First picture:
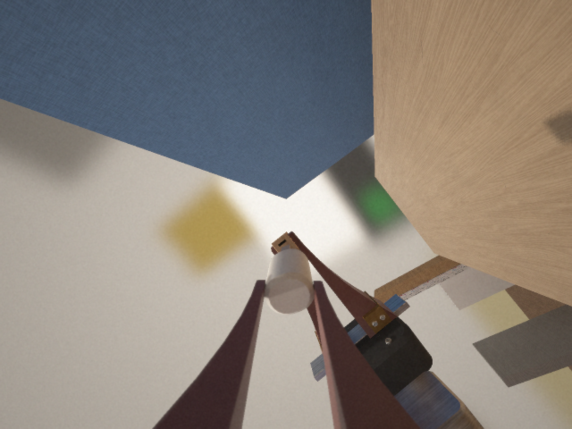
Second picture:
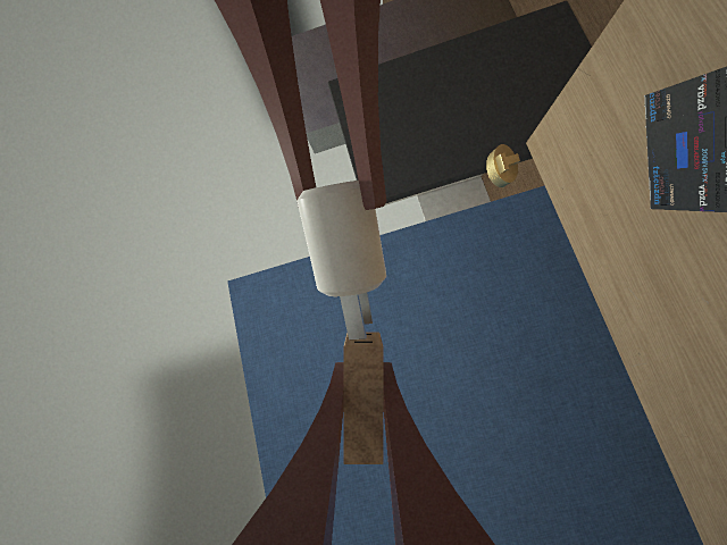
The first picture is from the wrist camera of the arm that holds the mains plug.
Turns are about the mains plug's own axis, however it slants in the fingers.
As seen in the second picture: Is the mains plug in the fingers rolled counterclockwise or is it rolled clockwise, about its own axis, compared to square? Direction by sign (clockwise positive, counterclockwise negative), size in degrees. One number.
-24.8
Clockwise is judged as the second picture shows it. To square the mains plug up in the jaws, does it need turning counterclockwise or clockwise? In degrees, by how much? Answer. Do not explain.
clockwise, 24.8°
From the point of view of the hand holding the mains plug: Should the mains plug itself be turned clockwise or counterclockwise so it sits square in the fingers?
clockwise
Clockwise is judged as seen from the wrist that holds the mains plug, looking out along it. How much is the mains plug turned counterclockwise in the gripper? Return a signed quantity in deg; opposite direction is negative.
24.8
